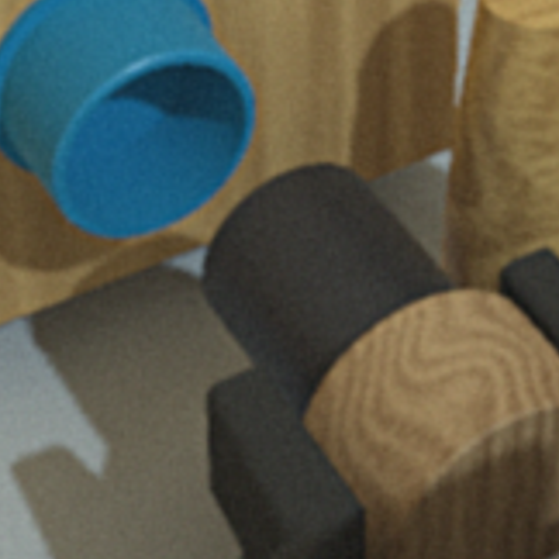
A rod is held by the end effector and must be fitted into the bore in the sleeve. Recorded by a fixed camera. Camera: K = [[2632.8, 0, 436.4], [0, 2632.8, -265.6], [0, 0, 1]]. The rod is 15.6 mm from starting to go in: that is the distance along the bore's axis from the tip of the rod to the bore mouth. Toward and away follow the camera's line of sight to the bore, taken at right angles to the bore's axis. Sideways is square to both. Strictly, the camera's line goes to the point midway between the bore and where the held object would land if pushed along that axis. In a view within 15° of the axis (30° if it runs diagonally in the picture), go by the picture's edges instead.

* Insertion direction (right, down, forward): [-0.52, -0.46, 0.72]
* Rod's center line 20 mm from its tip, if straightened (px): (369, 346)
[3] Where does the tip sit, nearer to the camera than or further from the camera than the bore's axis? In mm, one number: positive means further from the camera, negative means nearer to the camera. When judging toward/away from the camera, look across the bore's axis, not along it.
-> 11.7
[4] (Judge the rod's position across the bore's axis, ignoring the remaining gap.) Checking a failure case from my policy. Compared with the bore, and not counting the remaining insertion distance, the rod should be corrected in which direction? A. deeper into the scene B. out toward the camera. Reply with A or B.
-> B
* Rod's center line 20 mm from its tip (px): (371, 346)
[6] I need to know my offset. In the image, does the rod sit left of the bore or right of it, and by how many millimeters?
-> Right of it, 5.3 mm
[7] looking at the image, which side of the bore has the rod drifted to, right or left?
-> right
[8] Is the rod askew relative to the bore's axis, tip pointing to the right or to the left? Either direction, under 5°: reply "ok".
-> ok
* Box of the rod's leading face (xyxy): [201, 162, 372, 324]
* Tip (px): (288, 244)
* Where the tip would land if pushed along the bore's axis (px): (230, 171)
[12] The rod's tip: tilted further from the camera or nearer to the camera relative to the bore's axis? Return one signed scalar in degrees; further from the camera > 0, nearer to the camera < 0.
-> -1
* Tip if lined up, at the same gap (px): (214, 221)
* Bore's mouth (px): (157, 147)
